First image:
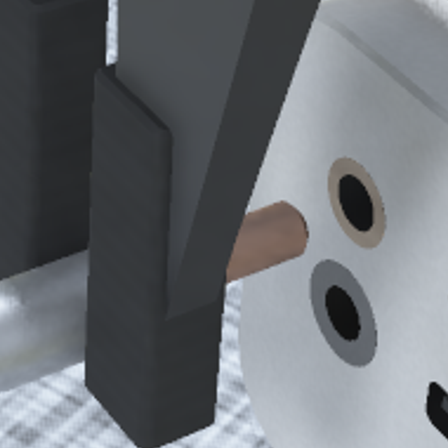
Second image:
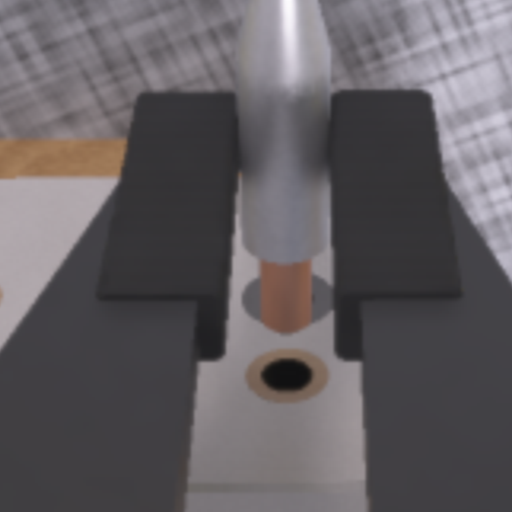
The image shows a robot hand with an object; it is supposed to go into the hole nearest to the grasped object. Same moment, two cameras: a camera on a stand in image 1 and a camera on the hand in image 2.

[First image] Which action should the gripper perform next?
It's lined up and straight, so push it straight in.
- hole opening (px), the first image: (356, 203)
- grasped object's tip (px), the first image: (296, 225)
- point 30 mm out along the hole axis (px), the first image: (86, 304)
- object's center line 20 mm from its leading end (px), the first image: (115, 294)
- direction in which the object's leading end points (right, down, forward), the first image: [0.83, -0.26, 0.49]
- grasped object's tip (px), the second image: (286, 323)
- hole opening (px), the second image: (287, 375)
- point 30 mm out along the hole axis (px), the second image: (284, 137)
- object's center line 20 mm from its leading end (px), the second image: (284, 163)
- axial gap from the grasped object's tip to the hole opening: 0.7 cm
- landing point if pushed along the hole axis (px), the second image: (287, 375)
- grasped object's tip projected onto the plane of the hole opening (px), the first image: (356, 203)
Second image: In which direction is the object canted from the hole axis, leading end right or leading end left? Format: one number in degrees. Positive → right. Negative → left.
0
